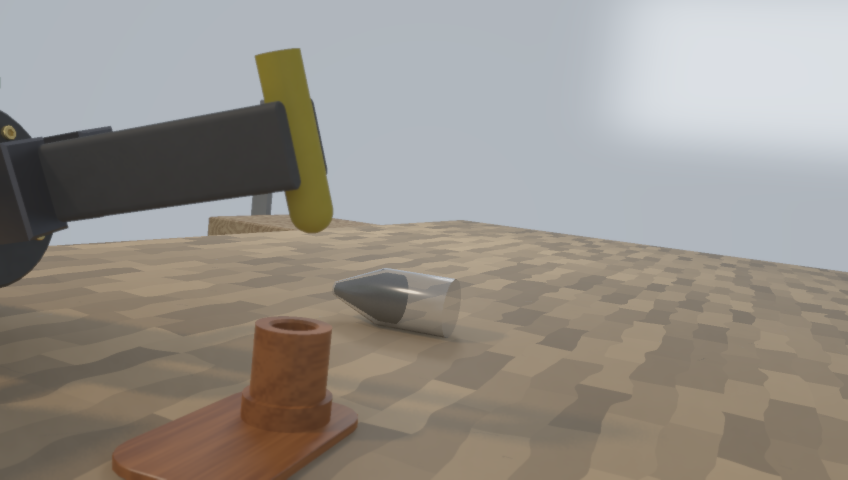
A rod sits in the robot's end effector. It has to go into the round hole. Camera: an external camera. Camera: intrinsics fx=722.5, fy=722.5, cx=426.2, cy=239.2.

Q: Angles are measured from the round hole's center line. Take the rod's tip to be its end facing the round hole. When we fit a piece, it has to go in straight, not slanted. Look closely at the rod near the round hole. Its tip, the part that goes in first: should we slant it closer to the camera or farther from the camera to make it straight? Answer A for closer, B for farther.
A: A
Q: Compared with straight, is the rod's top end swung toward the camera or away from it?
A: The top end is swung toward the camera.
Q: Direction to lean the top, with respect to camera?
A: Away from the camera.
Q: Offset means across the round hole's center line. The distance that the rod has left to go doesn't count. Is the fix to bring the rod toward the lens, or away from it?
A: Away from the lens, 1.9 mm.
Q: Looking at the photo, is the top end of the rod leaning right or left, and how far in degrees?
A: Left, 17°
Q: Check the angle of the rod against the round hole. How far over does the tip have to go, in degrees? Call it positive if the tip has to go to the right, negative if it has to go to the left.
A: -17°
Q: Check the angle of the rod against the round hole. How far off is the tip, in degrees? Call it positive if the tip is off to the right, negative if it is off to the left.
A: +17°
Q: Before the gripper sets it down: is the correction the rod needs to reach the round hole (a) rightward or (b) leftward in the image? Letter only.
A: b
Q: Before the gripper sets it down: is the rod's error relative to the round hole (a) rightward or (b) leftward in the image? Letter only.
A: a
